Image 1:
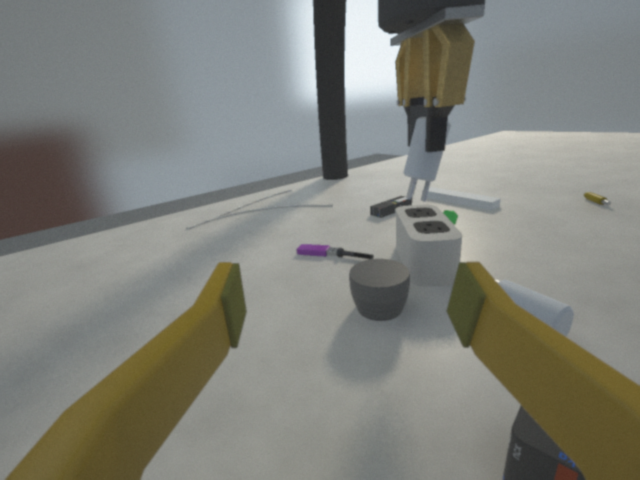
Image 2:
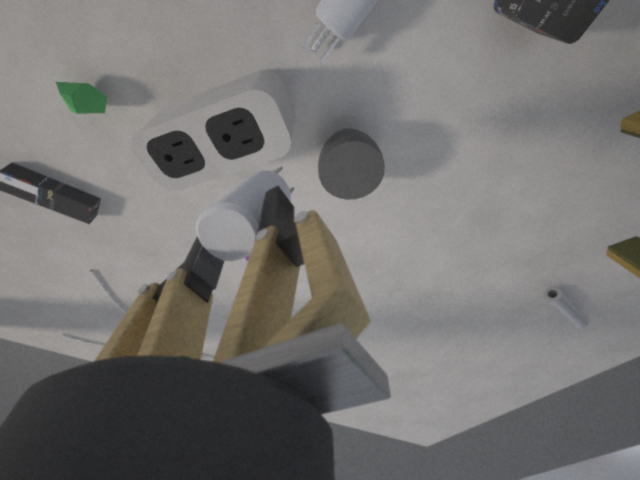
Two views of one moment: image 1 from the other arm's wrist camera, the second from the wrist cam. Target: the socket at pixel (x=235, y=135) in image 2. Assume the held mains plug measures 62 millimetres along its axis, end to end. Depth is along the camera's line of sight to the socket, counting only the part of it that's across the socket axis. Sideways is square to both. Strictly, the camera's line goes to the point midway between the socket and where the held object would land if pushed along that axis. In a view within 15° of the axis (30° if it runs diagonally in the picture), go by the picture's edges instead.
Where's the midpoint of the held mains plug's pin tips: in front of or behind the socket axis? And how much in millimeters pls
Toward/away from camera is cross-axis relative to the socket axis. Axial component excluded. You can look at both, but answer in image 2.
behind, 1.7 mm
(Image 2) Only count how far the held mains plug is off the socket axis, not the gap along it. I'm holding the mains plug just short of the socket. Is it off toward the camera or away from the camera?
It's off away from the camera.
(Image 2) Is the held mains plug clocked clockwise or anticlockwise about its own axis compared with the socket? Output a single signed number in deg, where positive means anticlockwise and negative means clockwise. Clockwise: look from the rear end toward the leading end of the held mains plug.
10.4
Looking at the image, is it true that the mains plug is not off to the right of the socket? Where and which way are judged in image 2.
No
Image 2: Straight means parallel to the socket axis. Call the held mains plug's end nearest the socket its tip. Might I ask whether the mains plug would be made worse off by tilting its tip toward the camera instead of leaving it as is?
No
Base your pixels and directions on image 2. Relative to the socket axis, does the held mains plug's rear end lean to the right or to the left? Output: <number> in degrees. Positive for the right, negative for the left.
-15.2
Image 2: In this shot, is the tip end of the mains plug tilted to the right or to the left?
It's tilted to the right.
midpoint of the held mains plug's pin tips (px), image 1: [412, 198]
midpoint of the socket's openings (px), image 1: [430, 226]
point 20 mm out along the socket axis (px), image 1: [431, 205]
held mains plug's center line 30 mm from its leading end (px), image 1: [422, 162]
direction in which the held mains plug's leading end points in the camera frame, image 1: [-0.19, 0.94, 0.28]
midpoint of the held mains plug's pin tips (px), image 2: [276, 183]
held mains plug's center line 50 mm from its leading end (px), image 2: [239, 221]
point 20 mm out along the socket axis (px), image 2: [228, 149]
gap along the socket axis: 34.5 mm
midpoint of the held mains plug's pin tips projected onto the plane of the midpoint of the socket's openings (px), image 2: [281, 154]
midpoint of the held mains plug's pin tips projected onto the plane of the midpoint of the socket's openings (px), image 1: [412, 237]
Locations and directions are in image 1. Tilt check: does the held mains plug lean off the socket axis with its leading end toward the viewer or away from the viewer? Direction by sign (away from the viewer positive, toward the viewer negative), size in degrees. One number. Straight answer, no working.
-10.3
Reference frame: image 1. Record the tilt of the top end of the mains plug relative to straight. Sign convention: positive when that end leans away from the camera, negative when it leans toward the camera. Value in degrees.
10.3°
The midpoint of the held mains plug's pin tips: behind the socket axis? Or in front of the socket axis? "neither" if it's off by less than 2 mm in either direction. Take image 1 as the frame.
in front
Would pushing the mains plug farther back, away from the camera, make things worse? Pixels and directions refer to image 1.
No
